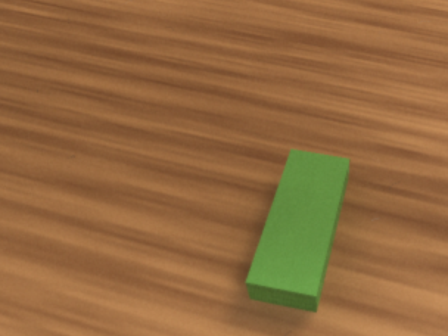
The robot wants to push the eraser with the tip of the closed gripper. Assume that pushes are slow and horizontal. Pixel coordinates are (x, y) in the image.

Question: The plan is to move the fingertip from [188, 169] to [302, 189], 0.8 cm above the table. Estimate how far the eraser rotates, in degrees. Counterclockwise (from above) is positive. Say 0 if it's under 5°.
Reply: -29

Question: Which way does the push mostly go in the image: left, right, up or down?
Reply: right
